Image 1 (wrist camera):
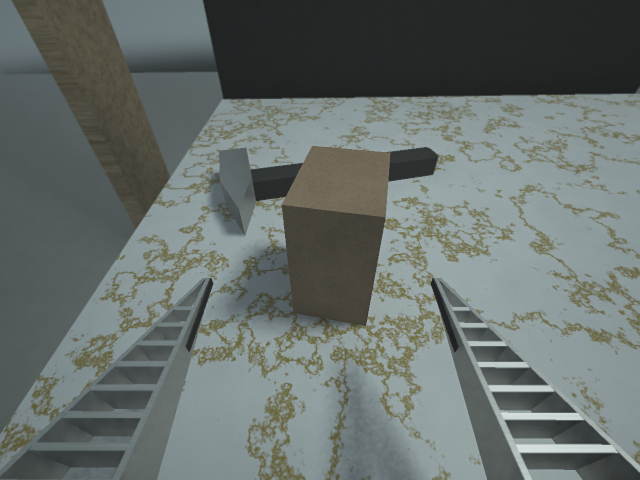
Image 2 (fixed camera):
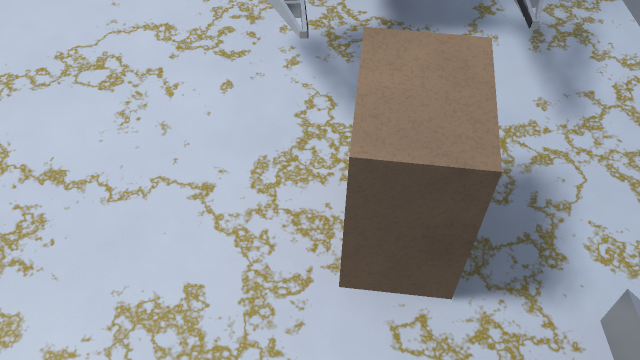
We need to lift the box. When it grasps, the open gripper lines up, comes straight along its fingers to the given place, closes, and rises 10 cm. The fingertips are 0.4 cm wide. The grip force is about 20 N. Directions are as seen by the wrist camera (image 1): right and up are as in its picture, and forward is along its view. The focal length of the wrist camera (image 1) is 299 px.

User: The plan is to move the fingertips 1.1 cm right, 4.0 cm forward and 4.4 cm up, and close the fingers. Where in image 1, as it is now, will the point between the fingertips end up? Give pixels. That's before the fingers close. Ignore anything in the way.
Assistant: [339, 199]

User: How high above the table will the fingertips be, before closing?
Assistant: 8.0 cm

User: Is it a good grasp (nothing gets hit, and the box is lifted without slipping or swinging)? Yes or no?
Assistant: Yes
